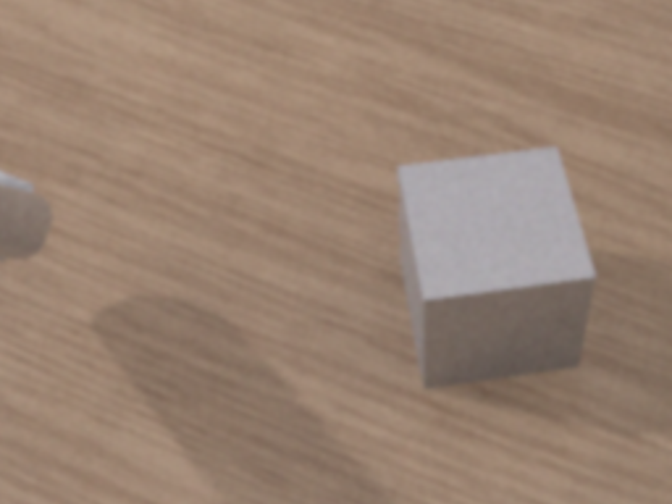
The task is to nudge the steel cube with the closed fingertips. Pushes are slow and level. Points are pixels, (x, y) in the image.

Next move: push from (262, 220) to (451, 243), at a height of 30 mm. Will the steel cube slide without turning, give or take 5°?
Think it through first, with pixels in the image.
In the image, it goes mostly right.
The center of mass is at (490, 268). Projected to the push's height, it's at (491, 246).
The push's line passes through the center of mass.
Pushing right, through the center of mass, slides it with almost no turn.
Answer: Yes.
